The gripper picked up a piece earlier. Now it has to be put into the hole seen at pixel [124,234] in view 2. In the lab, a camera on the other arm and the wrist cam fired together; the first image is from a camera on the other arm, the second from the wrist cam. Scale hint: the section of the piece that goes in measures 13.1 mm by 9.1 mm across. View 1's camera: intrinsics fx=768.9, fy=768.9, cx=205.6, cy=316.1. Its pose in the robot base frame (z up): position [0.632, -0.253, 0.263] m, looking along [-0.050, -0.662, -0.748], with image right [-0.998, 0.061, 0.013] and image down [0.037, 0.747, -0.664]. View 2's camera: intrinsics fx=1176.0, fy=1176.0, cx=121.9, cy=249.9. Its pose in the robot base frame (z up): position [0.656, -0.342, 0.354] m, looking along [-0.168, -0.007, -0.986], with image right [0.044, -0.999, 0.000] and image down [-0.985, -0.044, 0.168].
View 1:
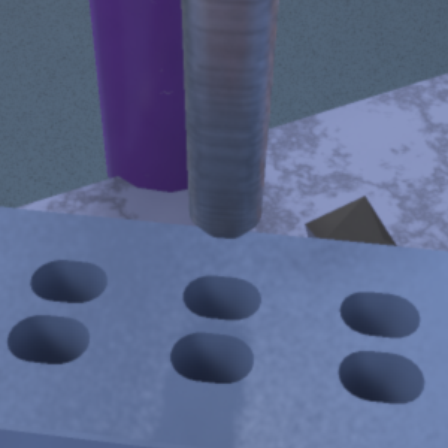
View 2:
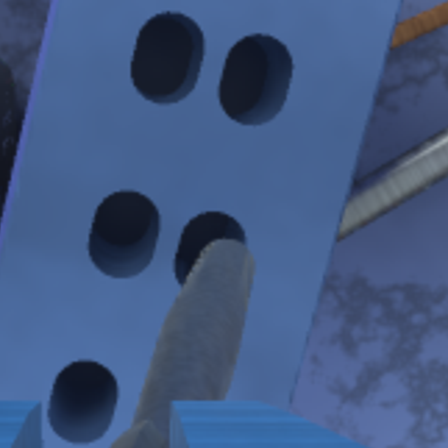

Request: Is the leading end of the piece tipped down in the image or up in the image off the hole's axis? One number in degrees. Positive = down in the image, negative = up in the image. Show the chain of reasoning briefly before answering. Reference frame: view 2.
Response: Leading end at [224, 275]
50 mm back along its center line: [201, 339]
If it were straight, that would be at [260, 354]
The difference has a component of 14.0 px up in the image
At about 8.12 px/mm, that's 14.0 / 8.12 = 1.7 mm
Its back end leans asin(1.7 / 50) = 2° that way, so its leading end points down in the image
Answer: 2

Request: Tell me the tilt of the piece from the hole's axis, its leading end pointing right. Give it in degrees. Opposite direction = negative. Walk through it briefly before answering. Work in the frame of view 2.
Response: Leading end at [224, 275]
50 mm back along its center line: [201, 339]
If it were straight, that would be at [260, 354]
The difference has a component of 58.1 px left
At about 8.35 px/mm, that's 58.1 / 8.35 = 7.0 mm
Its back end leans asin(7.0 / 50) = 8° that way, so its leading end points right
Answer: 8

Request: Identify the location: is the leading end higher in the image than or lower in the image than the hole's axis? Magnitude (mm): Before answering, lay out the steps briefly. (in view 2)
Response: Leading end at [224, 275], hole at [124, 234]
Gap along the axis ≈ 18.0 mm
Pushed straight in, it lands at [215, 256]
Its miss has a component of 21.4 px down in the image
Scale that way ≈ 5.59 px/mm
Offset = 21.4 / 5.59 = 3.8 mm
Answer: Lower, 3.8 mm
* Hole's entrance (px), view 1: [212, 357]
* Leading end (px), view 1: [225, 226]
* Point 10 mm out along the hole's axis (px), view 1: [213, 322]
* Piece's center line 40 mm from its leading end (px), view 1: [229, 43]
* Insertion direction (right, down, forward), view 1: [-0.01, 0.66, 0.75]
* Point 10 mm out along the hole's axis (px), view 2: [124, 243]
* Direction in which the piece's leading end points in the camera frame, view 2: [0.14, -0.13, 0.98]
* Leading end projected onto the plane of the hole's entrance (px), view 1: [222, 293]

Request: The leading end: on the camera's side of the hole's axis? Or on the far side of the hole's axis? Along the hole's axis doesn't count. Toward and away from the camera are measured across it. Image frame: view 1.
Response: Far side

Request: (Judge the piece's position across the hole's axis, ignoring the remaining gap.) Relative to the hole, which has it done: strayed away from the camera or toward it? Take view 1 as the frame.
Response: away
